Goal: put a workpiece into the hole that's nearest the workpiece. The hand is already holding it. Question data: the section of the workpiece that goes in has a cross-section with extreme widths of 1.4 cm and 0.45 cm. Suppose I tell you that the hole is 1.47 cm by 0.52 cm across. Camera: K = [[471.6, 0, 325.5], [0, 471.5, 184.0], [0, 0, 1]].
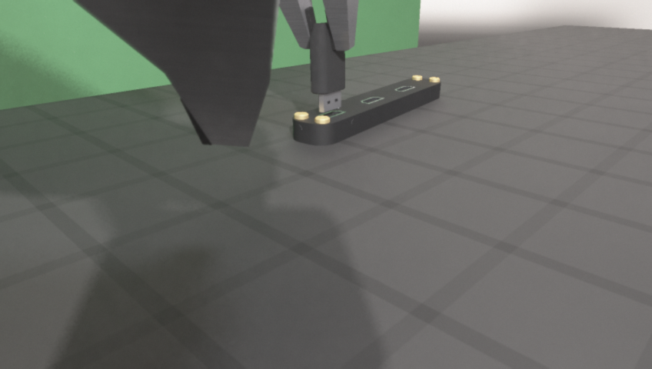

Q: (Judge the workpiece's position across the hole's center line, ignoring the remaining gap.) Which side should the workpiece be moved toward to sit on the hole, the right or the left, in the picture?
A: right

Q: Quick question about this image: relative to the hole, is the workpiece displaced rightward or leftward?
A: It's displaced leftward.
